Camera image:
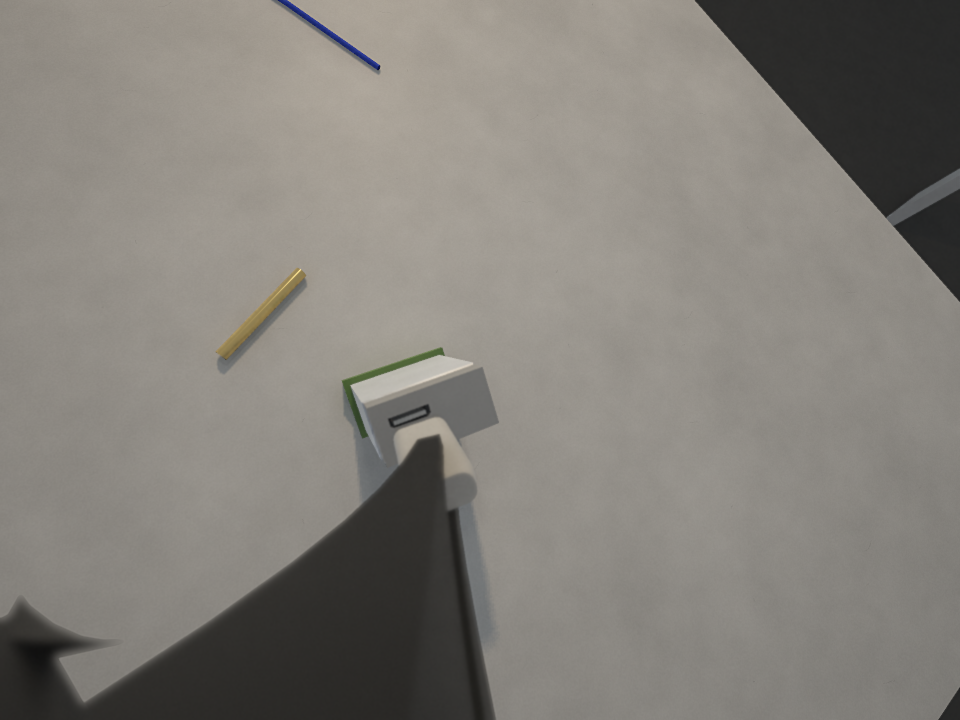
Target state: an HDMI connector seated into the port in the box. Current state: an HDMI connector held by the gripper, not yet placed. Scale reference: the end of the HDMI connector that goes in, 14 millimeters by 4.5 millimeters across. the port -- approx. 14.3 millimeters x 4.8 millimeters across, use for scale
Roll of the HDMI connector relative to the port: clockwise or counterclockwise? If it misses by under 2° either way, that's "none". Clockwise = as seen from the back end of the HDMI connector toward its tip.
none
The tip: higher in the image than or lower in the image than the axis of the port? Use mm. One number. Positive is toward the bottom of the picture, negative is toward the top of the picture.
+1.1
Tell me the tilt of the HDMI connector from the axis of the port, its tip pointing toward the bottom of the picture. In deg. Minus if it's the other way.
-5
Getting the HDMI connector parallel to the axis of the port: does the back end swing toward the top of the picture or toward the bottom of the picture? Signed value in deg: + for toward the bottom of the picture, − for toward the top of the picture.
-5
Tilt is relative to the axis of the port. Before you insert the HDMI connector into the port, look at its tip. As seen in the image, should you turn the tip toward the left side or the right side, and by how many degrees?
The left side, 5 degrees
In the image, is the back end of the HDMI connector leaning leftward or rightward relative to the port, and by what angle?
Leftward, 5°
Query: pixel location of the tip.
(417, 426)
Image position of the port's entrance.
(410, 417)
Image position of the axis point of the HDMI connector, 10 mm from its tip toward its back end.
(421, 436)
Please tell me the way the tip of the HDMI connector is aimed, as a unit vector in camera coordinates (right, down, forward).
[-0.24, -0.16, 0.96]
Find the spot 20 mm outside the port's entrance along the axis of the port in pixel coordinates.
(423, 430)
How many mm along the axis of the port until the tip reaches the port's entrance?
10.0 mm
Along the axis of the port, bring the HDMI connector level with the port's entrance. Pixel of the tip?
(411, 420)
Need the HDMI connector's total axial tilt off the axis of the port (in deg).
8
